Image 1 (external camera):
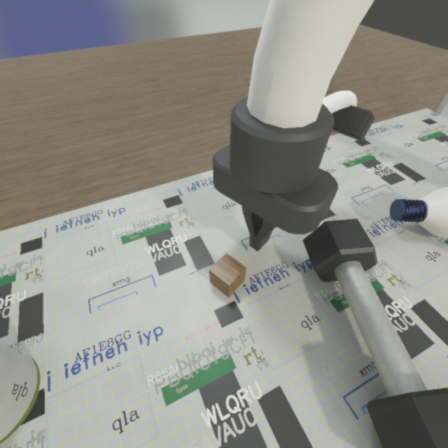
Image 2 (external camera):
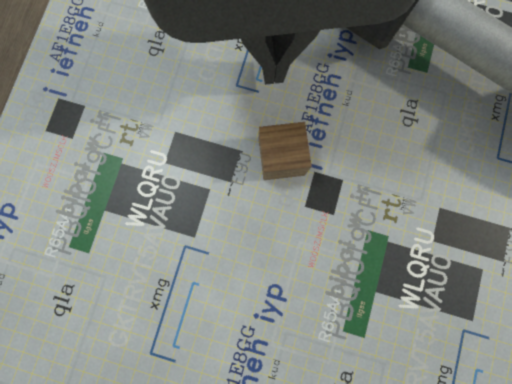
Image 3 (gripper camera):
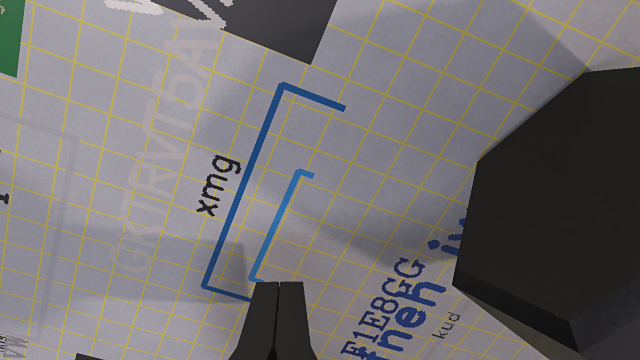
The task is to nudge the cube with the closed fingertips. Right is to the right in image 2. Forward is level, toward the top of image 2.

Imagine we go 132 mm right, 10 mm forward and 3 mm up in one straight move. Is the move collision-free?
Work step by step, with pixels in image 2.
Path of the gripper's tip: (272, 67) to (497, 48)
Height above the table: 13 mm to 16 mm
After 45 mm, a finger hits the dumbbell at (363, 29).
Answer: No.
